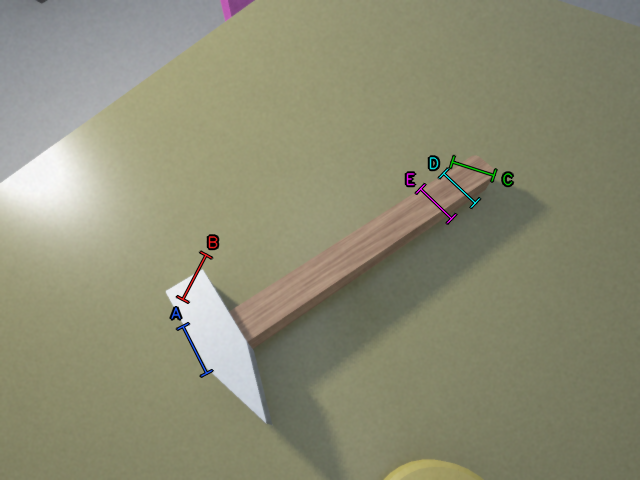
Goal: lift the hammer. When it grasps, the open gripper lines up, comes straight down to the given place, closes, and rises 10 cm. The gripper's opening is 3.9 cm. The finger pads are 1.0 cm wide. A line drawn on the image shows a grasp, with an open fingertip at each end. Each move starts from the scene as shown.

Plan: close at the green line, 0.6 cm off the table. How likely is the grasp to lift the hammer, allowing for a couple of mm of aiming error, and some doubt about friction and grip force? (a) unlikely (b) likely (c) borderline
a

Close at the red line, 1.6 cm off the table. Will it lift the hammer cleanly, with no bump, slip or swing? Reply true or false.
false
